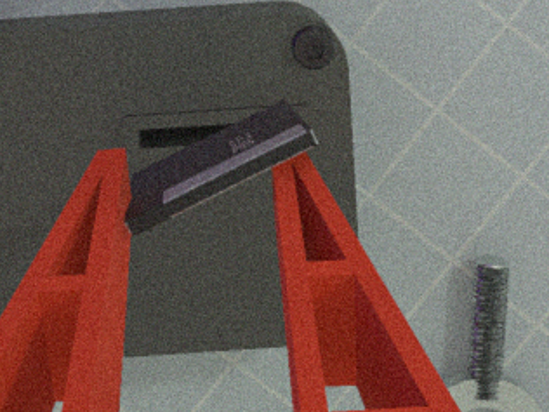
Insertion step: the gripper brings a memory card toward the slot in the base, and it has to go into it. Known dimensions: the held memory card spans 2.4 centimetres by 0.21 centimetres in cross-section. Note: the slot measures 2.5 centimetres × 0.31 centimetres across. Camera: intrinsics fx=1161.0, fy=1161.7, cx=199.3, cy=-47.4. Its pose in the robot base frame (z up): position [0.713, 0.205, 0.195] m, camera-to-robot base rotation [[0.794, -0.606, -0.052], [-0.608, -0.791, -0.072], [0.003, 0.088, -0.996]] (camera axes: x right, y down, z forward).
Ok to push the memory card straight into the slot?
No. Tilt the memory card's rear end 6 degrees down in the image, pivoting on its leading end. Turn it 22 degrees clockwise, as seen from its rear end. Shift the memory card 1 mm right and 3 mm down in the image. Then guide it straight in.

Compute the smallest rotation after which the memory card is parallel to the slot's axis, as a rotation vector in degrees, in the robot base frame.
[4, -5, 0]

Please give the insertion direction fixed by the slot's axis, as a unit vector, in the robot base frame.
[0.00, 0.00, -1.00]

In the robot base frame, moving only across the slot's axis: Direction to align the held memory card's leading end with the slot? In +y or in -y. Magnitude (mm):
3 mm -y

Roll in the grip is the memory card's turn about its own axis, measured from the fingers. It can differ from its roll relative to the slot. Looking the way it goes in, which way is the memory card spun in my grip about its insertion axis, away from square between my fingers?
Counterclockwise

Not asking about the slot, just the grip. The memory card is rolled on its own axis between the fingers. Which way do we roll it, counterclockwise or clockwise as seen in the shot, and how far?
Clockwise, 22°
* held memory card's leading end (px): [211, 142]
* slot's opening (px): [218, 134]
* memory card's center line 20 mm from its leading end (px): [217, 165]
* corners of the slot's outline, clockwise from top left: [138, 129], [297, 119], [298, 138], [139, 149]
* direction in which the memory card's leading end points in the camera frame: [-0.03, 0.02, 1.00]

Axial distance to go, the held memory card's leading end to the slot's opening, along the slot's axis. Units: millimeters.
Hard to tell from nearly end-on: about 13 to 32 mm. A look from the side would settle it.
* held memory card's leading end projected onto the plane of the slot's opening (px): [209, 116]
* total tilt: 6 degrees
